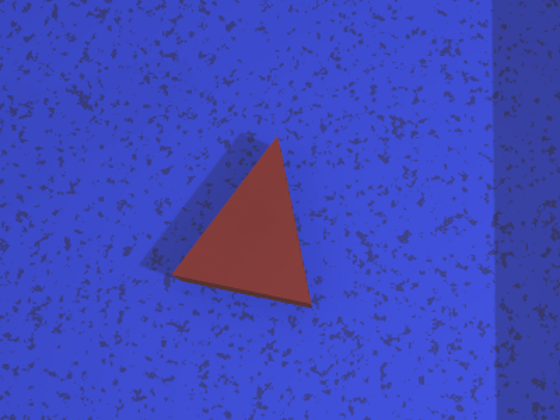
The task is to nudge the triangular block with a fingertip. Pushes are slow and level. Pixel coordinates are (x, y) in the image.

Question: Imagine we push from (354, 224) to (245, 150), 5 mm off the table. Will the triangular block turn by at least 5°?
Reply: Yes.
